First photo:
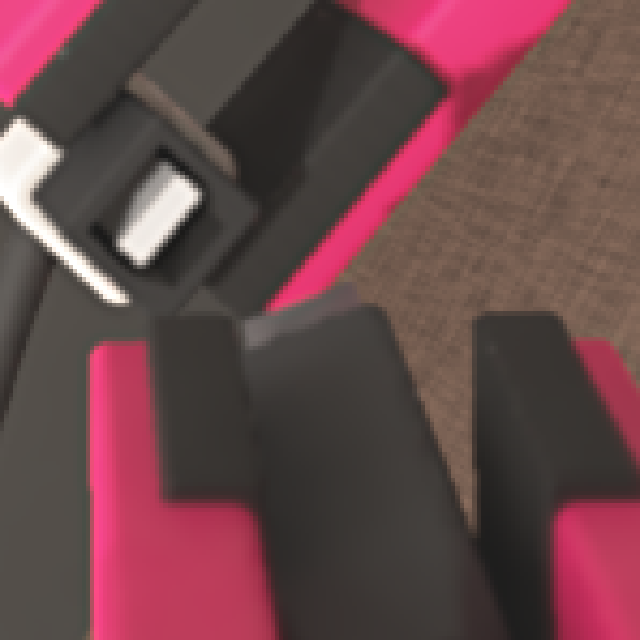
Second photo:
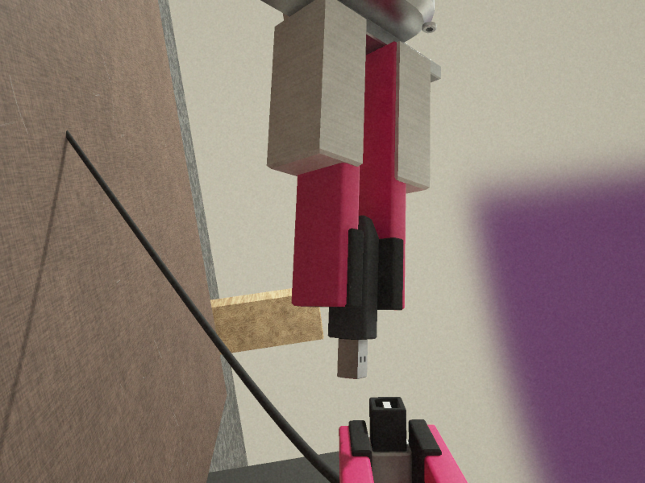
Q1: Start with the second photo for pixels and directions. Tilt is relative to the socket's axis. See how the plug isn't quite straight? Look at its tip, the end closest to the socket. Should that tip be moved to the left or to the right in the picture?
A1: Right
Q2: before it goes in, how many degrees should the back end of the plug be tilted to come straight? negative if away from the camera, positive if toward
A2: +11.8°
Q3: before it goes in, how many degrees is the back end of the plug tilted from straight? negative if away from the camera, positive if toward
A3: -11.8°
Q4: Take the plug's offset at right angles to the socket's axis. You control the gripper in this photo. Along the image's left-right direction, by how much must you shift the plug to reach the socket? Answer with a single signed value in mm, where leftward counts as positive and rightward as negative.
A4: -11 mm
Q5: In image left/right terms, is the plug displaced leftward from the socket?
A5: Yes
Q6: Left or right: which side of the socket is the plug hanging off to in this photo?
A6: left
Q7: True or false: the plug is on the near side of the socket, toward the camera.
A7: True
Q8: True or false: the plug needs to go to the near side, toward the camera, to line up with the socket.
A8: False
